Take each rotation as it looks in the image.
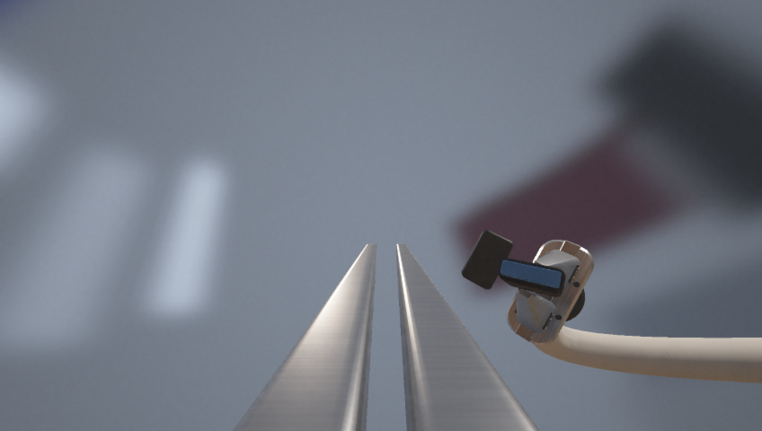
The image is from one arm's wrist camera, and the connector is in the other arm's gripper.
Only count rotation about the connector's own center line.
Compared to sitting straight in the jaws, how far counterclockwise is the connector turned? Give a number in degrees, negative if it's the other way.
16
